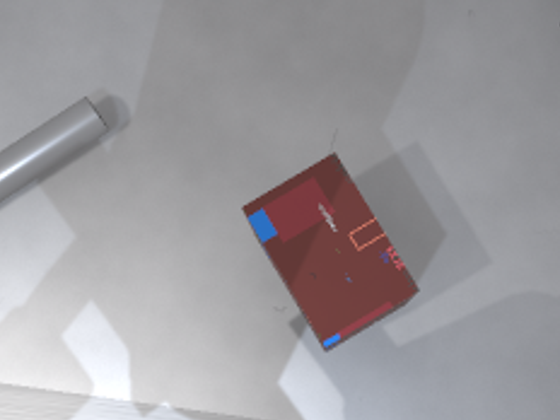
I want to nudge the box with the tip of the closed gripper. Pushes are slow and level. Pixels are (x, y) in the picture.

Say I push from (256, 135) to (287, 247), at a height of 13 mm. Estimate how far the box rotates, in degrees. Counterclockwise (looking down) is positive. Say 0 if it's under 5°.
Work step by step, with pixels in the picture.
In the picture, it goes mostly down.
The center of mass is at (329, 261). Projected to the push's height, it's at (329, 266).
The push's line passes left of the center of mass.
Pushing down, left of the center of mass, turns it counterclockwise.
Answer: 13
